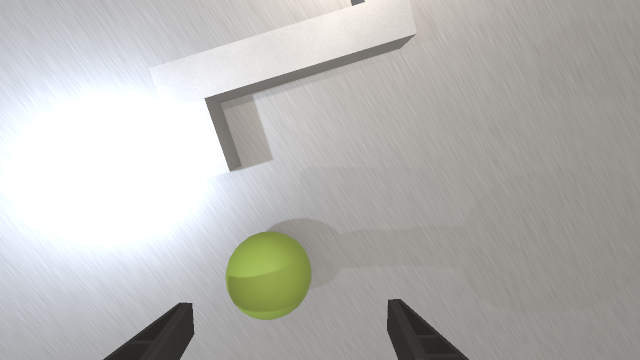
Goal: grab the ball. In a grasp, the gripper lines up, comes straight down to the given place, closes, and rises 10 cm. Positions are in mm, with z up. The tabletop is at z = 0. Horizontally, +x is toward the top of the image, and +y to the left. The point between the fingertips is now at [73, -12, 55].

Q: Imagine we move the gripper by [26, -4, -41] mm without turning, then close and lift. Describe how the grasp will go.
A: A finger catches its edge, and pushes it aside.

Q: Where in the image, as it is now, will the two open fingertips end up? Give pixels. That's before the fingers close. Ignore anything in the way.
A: [227, 227] and [378, 226]

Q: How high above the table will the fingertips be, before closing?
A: 14 mm

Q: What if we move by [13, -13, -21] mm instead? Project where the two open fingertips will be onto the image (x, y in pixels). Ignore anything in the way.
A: [236, 266] and [404, 263]

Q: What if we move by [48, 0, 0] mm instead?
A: [186, 206] and [391, 205]

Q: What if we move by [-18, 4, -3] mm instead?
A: [190, 353] and [375, 349]

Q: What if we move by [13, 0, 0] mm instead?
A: [191, 288] and [388, 285]

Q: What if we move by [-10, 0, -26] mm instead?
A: [214, 305] and [374, 302]

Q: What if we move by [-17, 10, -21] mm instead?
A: [191, 325] and [355, 321]

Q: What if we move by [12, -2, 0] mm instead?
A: [197, 292] and [393, 289]
